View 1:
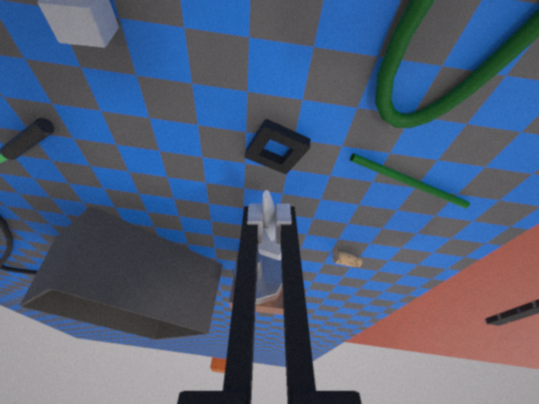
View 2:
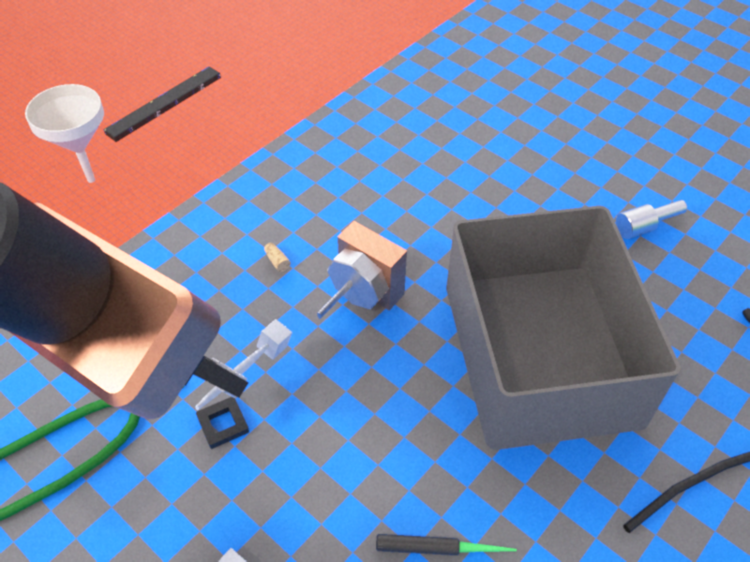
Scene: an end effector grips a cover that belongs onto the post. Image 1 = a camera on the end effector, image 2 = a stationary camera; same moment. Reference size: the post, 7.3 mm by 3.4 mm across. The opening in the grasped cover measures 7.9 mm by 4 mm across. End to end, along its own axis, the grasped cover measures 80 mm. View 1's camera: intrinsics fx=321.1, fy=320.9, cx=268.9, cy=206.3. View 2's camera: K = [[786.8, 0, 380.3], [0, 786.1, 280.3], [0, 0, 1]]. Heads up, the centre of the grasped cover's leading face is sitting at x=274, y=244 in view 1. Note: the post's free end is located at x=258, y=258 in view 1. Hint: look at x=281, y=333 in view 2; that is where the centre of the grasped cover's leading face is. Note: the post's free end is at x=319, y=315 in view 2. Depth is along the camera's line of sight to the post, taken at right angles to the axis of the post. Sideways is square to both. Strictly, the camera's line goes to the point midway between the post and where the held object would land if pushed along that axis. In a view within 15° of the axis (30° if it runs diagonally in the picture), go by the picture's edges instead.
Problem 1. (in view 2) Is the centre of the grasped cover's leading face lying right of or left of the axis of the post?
Left
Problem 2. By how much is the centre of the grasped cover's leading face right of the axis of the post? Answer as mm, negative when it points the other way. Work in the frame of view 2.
-10.0
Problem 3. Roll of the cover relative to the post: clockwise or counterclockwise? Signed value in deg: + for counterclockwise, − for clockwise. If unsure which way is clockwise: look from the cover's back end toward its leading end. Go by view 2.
-13
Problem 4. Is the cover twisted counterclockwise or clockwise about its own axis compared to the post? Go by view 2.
Clockwise
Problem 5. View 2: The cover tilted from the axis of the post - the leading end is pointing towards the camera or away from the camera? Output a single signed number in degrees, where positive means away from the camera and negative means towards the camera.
11
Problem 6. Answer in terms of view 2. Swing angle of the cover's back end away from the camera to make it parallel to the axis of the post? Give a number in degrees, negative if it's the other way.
11
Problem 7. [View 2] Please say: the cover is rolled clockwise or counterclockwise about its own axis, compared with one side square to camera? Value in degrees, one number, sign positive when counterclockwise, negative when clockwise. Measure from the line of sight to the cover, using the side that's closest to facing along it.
16
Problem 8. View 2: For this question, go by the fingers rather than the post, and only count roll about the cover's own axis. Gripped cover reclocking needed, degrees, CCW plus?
+19°
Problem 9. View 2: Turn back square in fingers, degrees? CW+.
-19°
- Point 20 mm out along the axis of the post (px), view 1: x=257, y=246
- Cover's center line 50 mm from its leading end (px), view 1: x=269, y=218
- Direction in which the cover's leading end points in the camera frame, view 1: [0.06, 0.38, 0.92]
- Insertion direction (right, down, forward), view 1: [0.00, 0.54, 0.84]
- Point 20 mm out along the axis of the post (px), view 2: x=300, y=335
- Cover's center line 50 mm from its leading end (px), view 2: x=230, y=377
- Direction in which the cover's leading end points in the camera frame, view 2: [0.55, -0.52, 0.65]
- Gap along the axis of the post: 26.5 mm
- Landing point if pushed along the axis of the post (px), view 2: x=306, y=307
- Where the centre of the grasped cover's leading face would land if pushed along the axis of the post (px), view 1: x=273, y=260
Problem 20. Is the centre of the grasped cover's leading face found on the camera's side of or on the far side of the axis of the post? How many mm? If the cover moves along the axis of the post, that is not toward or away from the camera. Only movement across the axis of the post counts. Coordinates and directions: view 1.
Camera's side, 1.7 mm
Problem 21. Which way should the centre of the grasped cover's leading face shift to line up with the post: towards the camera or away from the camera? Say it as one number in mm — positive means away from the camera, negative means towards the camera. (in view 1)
1.7
